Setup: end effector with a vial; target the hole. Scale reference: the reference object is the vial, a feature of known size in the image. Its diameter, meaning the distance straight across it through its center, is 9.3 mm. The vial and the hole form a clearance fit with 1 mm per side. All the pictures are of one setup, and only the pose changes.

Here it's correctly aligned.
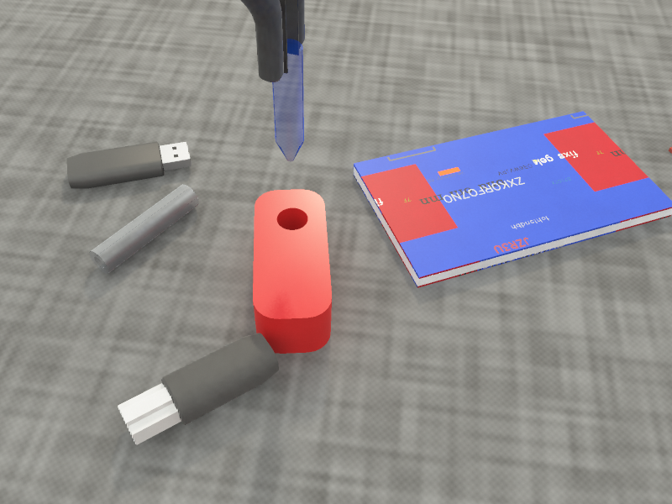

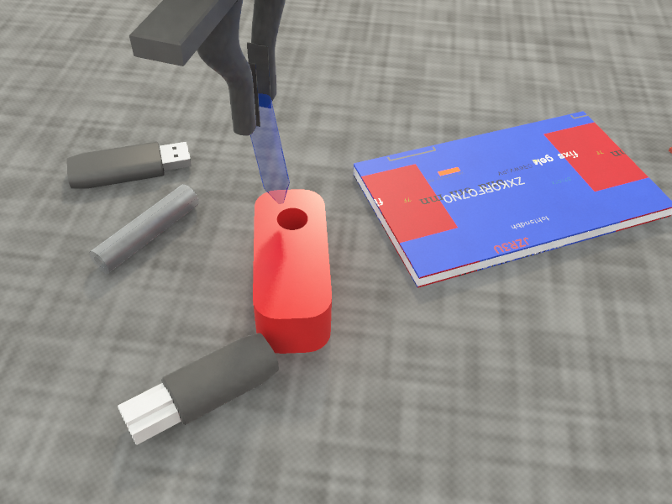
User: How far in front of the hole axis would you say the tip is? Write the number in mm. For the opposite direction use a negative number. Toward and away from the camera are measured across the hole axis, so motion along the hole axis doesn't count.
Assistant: -1.6

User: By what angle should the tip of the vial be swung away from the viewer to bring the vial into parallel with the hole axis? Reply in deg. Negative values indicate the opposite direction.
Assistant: 4

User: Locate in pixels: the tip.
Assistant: (280, 202)
